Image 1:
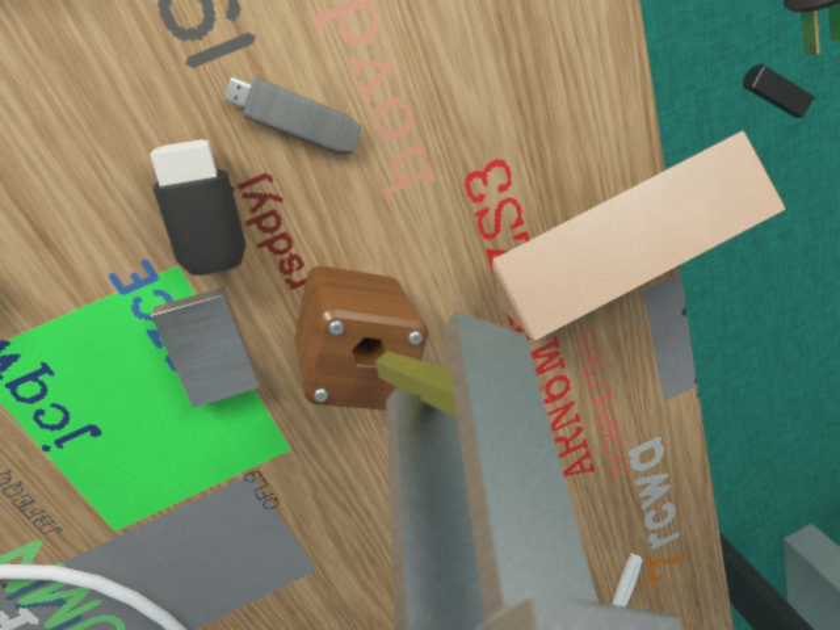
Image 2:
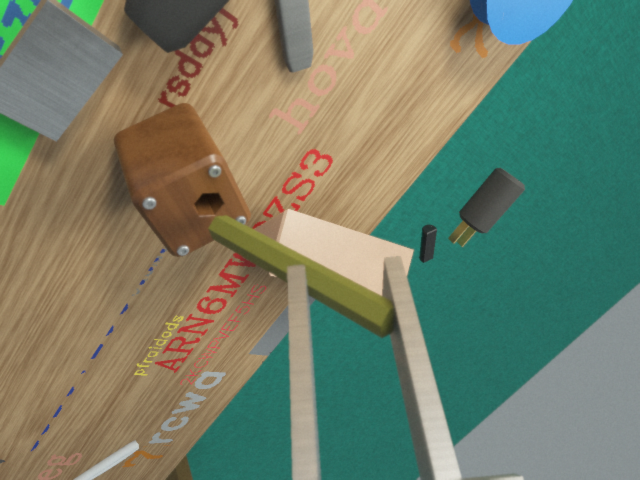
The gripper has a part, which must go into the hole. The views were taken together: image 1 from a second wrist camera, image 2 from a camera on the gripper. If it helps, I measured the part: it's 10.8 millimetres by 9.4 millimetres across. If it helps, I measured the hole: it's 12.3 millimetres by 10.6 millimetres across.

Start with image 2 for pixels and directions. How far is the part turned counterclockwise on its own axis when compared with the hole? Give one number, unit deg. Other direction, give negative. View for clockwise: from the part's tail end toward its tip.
-8
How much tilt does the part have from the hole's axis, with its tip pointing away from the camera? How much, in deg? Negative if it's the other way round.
5
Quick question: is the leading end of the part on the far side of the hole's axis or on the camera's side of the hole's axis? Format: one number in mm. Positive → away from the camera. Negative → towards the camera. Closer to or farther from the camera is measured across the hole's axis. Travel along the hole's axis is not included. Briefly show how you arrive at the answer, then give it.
Image 2: tip at (219,227), hole at (208,204)
Image 1: tip at (390,366), hole at (369,352)
Let g be the gap along the axis, d the offset away from image 2's camera, and s the offset to the right in image 2
s ≈ -0.1 mm
In image 2 it looks 9.6 mm out along the axis: 0.63 g + 0.78 d = 9.6
In image 1 it looks 4.8 mm across the axis (right is positive): 0.82 d + 0.58 s = 4.8
Solving: g = 7.9 mm, d = 5.9 mm
Final answer: 5.9
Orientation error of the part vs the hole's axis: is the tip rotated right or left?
Left
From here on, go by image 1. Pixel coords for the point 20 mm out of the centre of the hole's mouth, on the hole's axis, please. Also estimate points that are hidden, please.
(381,381)
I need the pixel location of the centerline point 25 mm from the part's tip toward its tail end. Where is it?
(409,373)
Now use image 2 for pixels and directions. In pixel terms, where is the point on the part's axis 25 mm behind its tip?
(261,250)
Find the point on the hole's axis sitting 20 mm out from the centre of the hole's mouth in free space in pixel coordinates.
(224,236)
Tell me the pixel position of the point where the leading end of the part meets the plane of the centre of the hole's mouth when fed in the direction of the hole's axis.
(213,215)
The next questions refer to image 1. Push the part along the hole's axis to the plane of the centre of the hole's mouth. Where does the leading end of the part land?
(385,355)
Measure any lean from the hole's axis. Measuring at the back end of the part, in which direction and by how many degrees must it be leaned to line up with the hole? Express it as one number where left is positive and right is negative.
+9°
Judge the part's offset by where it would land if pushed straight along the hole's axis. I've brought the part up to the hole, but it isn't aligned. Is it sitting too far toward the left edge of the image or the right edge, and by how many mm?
The right edge, 4.8 mm
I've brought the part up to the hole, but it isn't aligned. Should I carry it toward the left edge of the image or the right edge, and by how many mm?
The left edge, 4.8 mm
